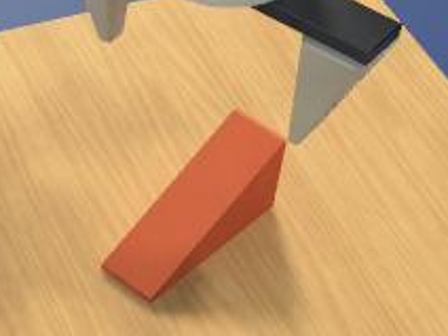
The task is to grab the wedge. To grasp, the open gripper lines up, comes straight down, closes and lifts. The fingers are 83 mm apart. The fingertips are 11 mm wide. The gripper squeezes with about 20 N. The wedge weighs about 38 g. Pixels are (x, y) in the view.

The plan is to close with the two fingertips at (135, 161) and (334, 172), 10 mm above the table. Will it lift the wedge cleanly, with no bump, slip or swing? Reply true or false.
false
